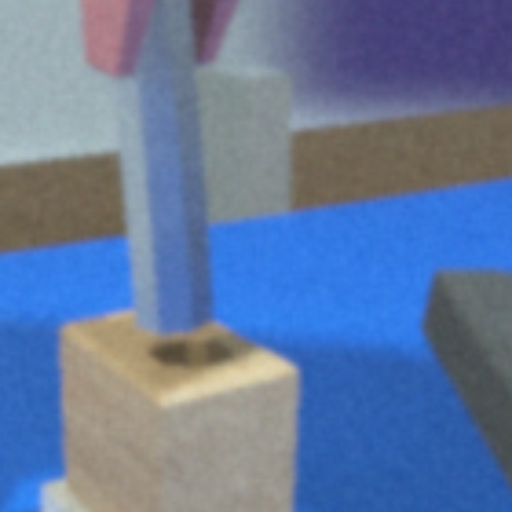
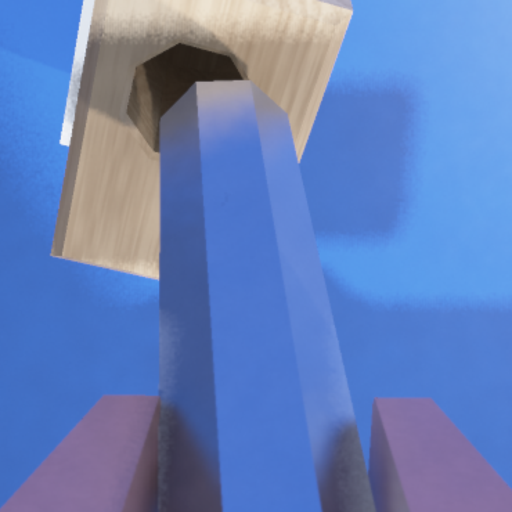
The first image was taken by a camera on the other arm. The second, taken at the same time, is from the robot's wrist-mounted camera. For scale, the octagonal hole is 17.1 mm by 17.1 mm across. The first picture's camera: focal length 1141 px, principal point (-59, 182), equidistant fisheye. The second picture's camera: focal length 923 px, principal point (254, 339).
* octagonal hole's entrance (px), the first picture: (192, 350)
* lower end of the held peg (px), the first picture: (175, 317)
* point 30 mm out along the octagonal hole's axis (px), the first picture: (190, 218)
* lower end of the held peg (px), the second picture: (224, 139)
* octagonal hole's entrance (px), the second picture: (189, 108)
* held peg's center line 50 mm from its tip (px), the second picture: (252, 401)
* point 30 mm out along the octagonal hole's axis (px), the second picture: (176, 225)
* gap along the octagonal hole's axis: 9.1 mm
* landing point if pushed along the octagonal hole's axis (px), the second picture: (226, 108)
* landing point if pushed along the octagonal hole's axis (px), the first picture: (175, 356)
